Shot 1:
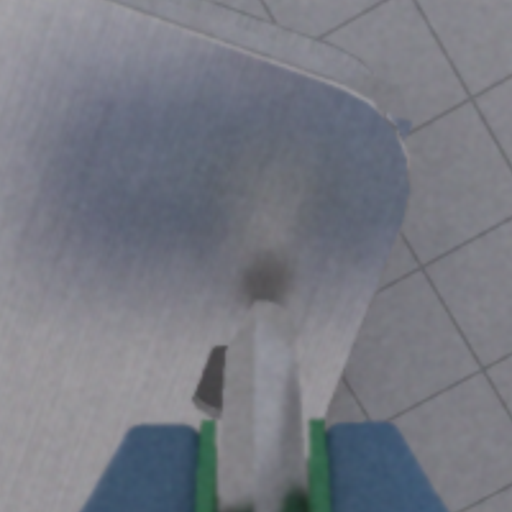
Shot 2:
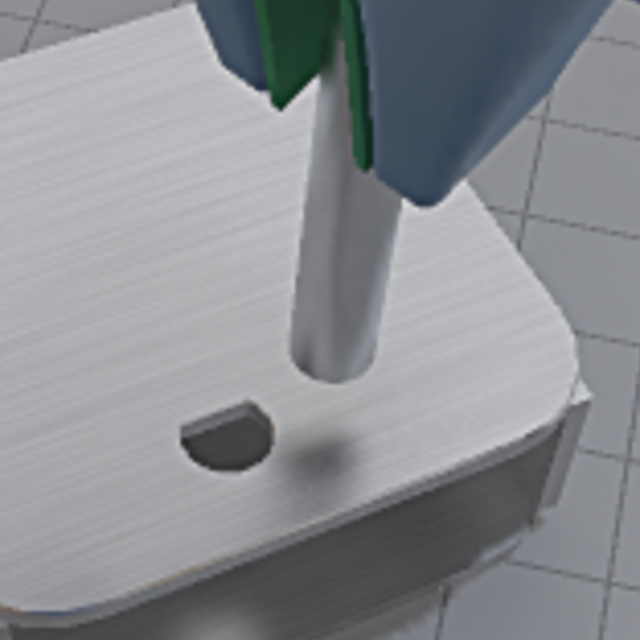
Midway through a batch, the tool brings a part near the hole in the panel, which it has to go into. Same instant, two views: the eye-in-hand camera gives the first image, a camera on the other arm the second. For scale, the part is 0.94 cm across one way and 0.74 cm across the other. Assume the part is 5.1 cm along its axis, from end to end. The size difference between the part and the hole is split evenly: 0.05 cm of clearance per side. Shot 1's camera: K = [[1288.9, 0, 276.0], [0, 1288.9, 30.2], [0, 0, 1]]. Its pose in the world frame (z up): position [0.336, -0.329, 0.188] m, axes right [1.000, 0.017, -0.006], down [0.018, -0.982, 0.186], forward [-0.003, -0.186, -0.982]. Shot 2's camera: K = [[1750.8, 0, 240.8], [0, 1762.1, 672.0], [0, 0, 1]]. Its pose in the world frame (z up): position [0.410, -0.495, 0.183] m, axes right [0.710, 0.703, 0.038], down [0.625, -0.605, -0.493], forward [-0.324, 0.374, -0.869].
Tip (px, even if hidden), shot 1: [259, 333]
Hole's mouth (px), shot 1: [225, 382]
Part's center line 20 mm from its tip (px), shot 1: [259, 410]
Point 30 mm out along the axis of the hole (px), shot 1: [212, 505]
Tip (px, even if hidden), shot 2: [331, 352]
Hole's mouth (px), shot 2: [227, 433]
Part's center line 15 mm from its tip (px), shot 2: [345, 256]
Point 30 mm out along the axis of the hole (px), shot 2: [237, 240]
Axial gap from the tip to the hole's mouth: 8.7 mm
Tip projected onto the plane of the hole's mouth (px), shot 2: [325, 402]
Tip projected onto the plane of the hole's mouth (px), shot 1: [260, 306]
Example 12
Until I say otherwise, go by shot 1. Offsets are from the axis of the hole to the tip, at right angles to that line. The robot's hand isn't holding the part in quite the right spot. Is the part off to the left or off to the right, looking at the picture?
It's off to the right.
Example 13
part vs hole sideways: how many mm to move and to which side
3.9 mm, left
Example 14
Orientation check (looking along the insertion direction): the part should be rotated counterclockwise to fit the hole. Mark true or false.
True
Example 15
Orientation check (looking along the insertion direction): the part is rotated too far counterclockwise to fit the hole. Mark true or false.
False
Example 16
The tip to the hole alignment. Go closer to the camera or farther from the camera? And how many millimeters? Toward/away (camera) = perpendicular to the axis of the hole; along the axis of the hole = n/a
11.2 mm farther
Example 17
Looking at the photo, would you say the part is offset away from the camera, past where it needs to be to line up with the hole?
No
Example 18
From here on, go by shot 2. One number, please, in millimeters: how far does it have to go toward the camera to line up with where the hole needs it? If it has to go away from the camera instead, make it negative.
+5.5 mm
